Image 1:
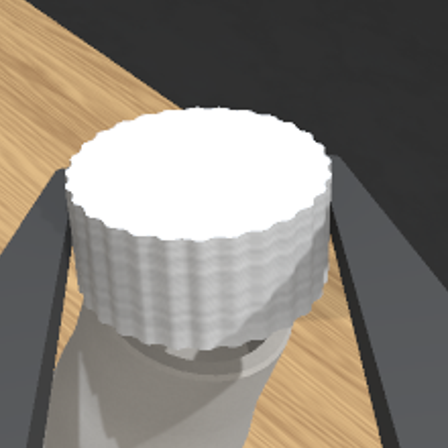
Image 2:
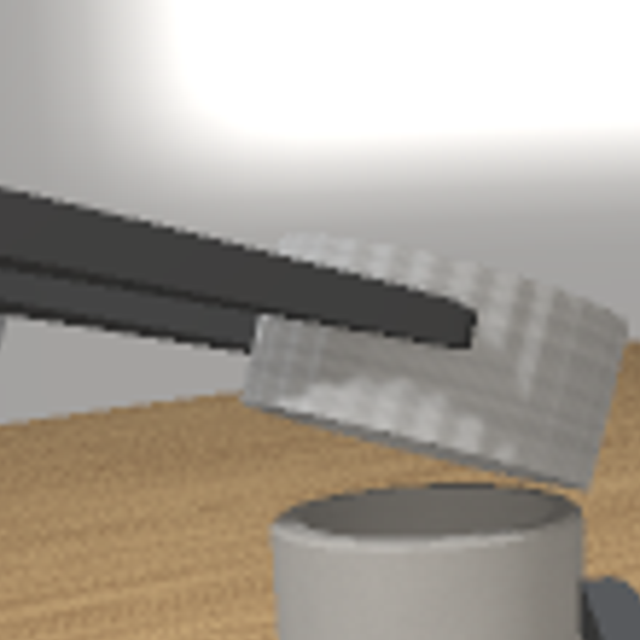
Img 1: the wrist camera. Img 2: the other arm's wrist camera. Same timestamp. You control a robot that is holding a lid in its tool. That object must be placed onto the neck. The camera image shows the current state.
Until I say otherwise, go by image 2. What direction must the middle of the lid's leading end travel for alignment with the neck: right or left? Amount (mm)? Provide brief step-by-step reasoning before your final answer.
Bottom at (413, 446), neck at (426, 511)
Gap along the axis ≈ 8.0 mm
Pushed straight on, it lands at (417, 510)
Its miss has a component of 9.0 px left
Scale that way ≈ 8.1 px/mm
Offset = 9.0 / 8.1 = 1.1 mm
=> 1.1 mm right

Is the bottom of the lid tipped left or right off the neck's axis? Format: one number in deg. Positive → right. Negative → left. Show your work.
Bottom at (413, 446)
20 mm back along its center line: (452, 289)
If it were straight, that would be at (404, 284)
The difference has a component of 48.0 px right
At about 8.17 px/mm, that's 48.0 / 8.17 = 5.9 mm
Its rear end leans asin(5.9 / 20) = 17° that way, so its bottom points left
=> -17

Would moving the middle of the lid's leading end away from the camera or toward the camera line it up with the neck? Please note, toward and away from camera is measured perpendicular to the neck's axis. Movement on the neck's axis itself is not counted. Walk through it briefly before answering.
Image 2: bottom at (413, 446), neck at (426, 511)
Image 1: bottom at (202, 268), neck at (194, 291)
Let g be the gap along the axis, d the offset away from image 2's camera, and s the offset to the right in image 2
s ≈ -1.1 mm
In image 2 it looks 8.0 mm out along the axis: 0.98 g + 0.19 d = 8.0
In image 1 it looks -0.2 mm across the axis (right is positive): -0.8 d - 0.61 s = -0.2
Solving: g = 8.0 mm, d = 1.1 mm
=> Toward

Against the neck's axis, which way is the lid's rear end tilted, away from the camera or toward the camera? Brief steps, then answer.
If it were straight, the lid would be seen about 81° from end-on
It's seen about 92° from end-on
Its rear end leans 92 - 81 = 11° away from the camera, so its bottom points toward the camera
=> Away

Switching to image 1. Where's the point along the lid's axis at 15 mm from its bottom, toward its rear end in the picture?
(198, 196)

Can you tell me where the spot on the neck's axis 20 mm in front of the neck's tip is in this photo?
(224, 216)

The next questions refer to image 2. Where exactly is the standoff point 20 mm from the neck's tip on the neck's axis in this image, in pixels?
(417, 350)

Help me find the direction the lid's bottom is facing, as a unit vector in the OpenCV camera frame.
[-0.24, 0.97, 0.07]

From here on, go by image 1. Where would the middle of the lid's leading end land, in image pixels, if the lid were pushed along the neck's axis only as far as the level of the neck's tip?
(191, 296)
